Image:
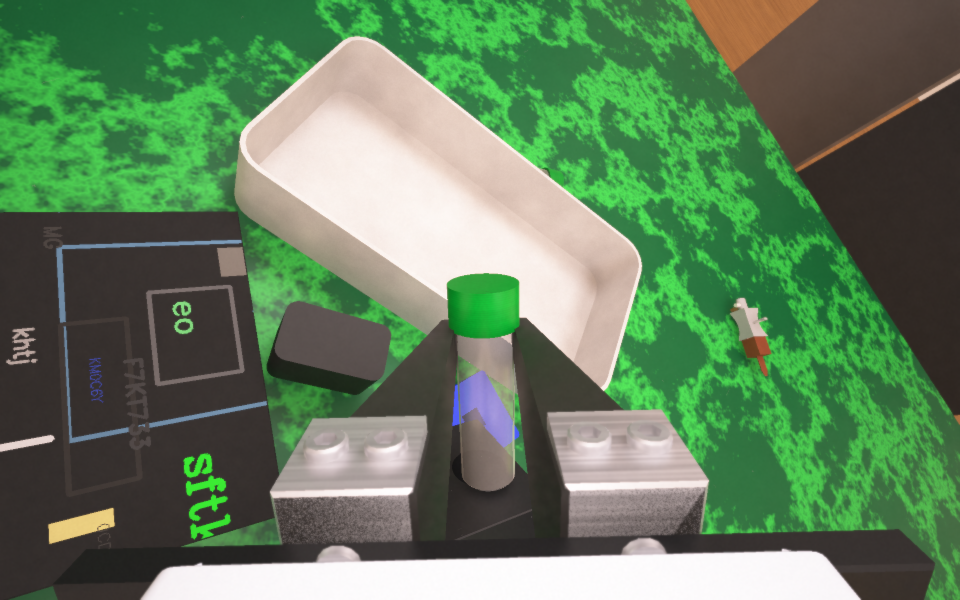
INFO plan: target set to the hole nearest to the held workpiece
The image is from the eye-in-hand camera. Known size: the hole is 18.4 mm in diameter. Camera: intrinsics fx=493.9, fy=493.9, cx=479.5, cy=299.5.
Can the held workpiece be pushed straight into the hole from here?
Not yet. Swing the held workpiece's tail end 5° right and 2° closer to the camera, pivoting on its tip. Shift the held workpiece 0.32 cm left and 0.45 cm farther from the camera. Then push it straight in.

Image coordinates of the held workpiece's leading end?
(488, 475)

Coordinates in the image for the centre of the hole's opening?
(479, 467)

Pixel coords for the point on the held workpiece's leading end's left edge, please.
(464, 474)

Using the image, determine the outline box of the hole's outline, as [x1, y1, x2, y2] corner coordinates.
[452, 449, 506, 486]

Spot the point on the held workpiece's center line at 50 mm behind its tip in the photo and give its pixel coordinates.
(484, 332)

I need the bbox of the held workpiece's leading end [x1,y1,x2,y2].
[464, 460, 512, 491]

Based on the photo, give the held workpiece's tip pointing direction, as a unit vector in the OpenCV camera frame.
[0.03, 0.95, 0.31]

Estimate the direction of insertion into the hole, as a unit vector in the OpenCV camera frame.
[-0.06, 0.93, 0.36]

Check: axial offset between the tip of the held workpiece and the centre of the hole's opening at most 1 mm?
yes

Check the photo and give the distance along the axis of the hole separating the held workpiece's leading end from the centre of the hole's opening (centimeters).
0.10 cm

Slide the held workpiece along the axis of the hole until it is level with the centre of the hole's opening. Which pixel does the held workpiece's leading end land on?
(488, 477)

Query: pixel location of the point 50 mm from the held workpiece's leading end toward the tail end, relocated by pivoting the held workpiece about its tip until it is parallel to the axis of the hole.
(500, 336)
